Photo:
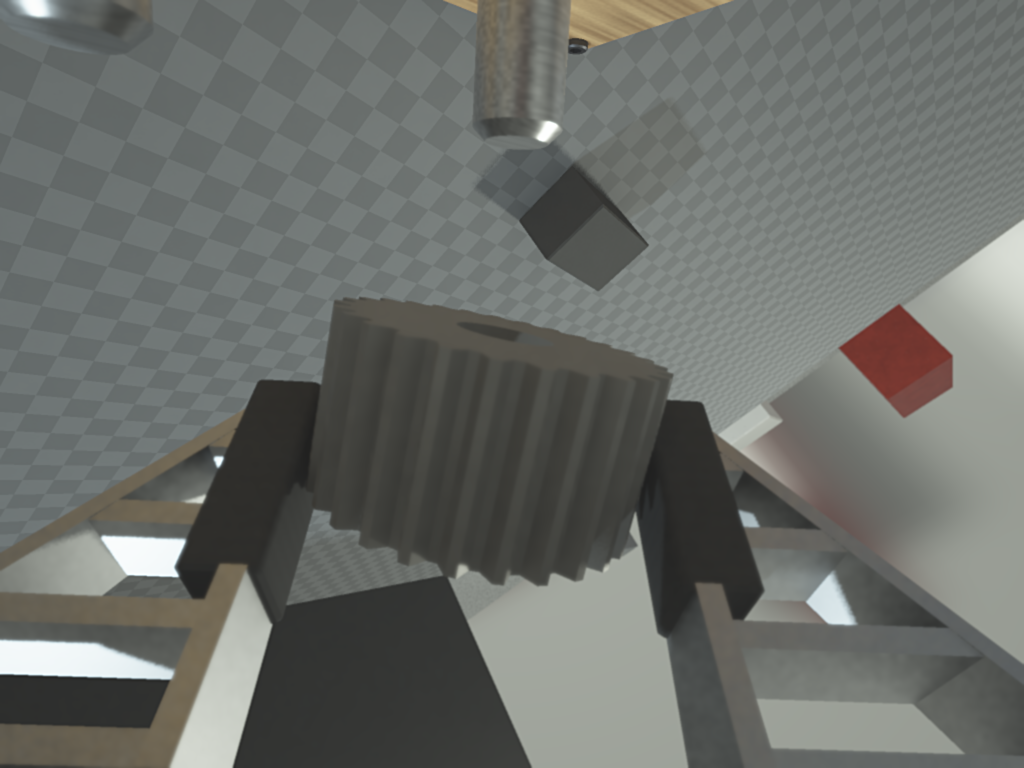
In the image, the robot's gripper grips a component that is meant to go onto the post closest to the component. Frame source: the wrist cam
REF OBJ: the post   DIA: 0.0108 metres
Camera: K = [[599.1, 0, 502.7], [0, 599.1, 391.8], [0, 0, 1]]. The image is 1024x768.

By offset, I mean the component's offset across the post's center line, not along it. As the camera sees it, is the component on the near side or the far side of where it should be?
the near side
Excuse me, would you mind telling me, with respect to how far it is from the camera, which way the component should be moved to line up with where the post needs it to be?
Farther from the camera
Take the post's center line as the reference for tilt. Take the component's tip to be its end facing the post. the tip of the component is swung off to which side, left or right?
right
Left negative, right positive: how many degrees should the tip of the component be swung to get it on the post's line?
-9°
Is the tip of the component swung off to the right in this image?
Yes.
